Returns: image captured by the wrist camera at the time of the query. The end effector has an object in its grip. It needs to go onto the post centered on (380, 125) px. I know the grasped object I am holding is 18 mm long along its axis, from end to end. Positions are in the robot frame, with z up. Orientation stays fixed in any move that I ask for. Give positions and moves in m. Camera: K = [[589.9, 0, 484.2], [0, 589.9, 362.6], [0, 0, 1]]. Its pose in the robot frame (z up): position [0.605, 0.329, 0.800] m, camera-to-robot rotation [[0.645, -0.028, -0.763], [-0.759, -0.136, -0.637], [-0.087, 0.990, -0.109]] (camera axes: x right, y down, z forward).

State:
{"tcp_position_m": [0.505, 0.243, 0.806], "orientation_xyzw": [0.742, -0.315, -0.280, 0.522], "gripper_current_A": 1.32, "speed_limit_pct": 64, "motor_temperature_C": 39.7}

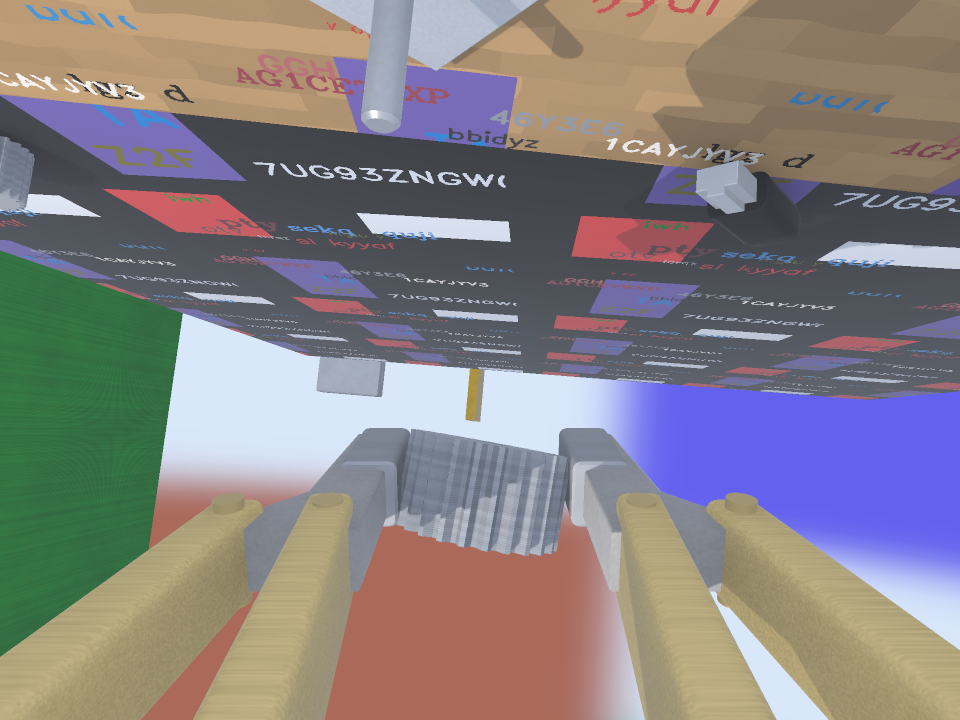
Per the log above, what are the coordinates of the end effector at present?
[0.505, 0.243, 0.806]
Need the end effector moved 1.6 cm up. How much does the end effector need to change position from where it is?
[0.000, 0.000, 0.016]
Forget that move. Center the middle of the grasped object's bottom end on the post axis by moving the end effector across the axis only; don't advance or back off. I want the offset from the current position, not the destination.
[0.017, 0.041, 0.000]
